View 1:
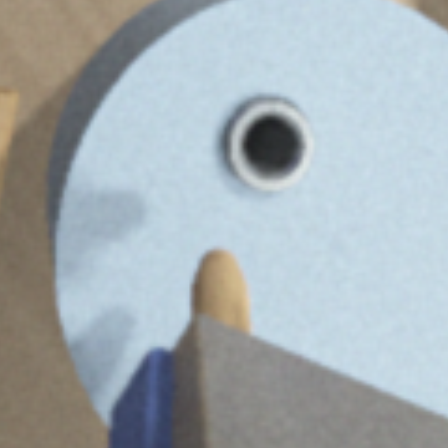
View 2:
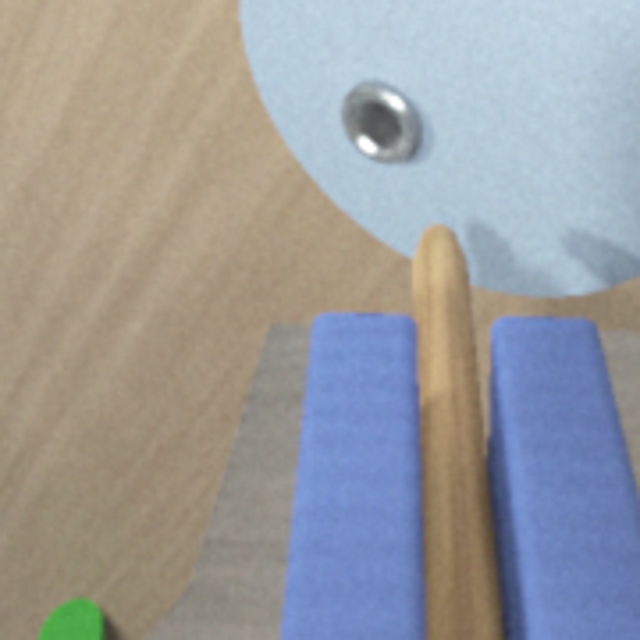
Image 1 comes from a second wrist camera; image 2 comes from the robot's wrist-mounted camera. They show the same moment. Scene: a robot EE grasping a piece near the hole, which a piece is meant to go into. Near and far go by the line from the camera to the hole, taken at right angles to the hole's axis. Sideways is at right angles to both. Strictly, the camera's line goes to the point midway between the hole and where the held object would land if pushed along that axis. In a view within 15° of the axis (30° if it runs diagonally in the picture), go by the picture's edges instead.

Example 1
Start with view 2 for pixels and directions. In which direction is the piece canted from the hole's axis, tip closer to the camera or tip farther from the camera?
farther
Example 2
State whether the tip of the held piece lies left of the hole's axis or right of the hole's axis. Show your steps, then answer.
Tip at (438, 238), hole at (376, 128)
Gap along the axis ≈ 7.4 mm
Pushed straight in, it lands at (467, 187)
Its miss has a component of 108.8 px right
Scale that way ≈ 10.31 px/mm
Offset = 108.8 / 10.31 = 10.6 mm
Answer: right
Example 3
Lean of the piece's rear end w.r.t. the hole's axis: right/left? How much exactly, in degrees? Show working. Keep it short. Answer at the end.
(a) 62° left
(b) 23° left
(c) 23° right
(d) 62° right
Tip at (438, 238)
20 mm back along its center line: (451, 461)
If it were straight, that would be at (330, 428)
The difference has a component of 120.9 px right
At about 15.38 px/mm, that's 120.9 / 15.38 = 7.9 mm
Its rear end leans asin(7.9 / 20) = 23° that way, so its tip points left
Answer: c
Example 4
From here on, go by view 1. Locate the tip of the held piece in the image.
(218, 263)
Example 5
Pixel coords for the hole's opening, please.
(272, 146)
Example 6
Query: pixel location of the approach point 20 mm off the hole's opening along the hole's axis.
(347, 210)
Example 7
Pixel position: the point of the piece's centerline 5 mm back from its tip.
(220, 310)
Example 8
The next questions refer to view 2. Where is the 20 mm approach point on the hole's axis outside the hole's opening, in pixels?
(268, 267)
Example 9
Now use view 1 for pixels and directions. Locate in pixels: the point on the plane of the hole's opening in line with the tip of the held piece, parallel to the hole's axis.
(200, 235)
